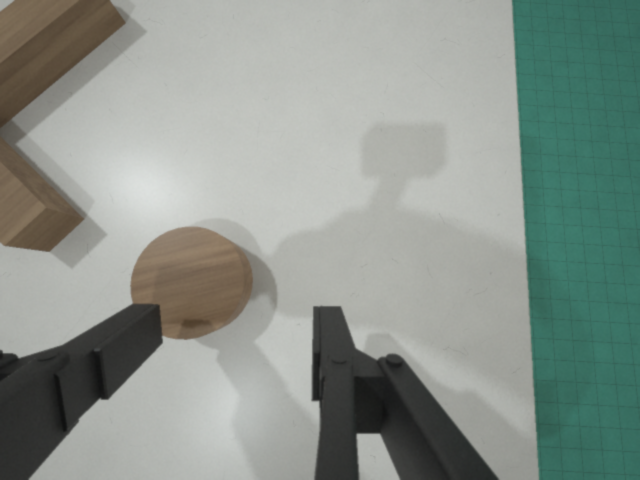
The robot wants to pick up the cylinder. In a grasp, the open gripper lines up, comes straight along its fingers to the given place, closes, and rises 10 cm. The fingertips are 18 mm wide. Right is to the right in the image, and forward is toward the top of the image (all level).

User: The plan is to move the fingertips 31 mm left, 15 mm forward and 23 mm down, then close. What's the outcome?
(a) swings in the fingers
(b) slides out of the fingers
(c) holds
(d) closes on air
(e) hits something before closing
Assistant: c

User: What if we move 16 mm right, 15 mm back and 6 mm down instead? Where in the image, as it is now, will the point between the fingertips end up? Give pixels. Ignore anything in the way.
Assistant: (277, 358)

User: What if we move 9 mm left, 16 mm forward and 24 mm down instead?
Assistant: (233, 287)

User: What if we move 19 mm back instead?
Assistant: (235, 372)

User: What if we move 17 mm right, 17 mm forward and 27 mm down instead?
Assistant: (285, 285)

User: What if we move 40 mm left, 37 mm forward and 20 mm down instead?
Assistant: (171, 243)

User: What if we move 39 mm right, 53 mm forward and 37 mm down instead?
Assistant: (327, 221)
